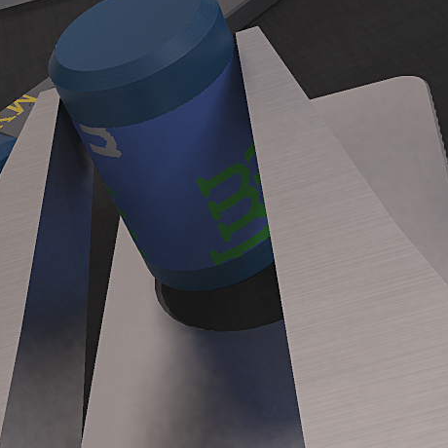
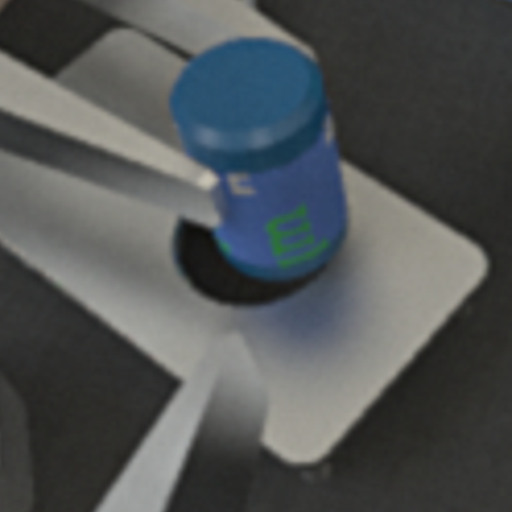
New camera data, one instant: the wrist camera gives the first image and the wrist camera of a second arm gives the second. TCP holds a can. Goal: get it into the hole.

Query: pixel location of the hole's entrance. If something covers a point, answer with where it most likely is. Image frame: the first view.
(255, 255)
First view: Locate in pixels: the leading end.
(226, 240)
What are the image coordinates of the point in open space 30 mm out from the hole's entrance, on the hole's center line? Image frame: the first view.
(191, 95)
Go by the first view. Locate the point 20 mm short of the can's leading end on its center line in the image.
(181, 142)
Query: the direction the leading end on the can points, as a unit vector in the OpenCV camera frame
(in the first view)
[0.37, 0.80, 0.47]
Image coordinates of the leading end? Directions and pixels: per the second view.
(285, 230)
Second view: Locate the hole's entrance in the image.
(254, 235)
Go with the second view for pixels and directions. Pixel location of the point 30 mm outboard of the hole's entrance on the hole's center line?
(223, 142)
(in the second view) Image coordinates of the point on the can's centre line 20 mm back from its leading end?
(267, 165)
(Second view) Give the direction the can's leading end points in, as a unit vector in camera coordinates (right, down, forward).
[0.05, 0.56, 0.83]
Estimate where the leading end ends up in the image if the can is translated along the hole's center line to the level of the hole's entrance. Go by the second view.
(286, 231)
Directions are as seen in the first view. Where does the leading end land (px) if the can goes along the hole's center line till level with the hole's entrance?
(228, 243)
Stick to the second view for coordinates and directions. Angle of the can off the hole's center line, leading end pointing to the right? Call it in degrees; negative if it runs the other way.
0
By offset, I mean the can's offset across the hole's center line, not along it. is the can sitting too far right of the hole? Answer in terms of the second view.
yes
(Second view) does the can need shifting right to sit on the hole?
no
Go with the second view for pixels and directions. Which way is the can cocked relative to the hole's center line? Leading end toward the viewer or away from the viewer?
Toward
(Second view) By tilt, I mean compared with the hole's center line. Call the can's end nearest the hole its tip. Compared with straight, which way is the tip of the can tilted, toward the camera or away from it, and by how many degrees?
Toward the camera, 3°
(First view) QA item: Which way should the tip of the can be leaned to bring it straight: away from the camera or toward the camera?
The tip should be leaned 2° toward the camera.
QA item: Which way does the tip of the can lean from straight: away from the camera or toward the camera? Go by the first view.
The tip leans 2° away from the camera.
